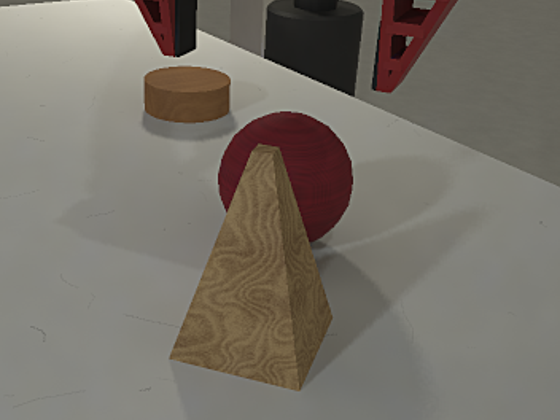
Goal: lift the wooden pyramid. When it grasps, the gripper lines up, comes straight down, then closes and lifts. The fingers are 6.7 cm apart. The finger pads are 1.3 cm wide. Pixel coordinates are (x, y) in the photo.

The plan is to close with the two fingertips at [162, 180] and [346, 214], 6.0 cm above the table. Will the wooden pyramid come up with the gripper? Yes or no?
Yes
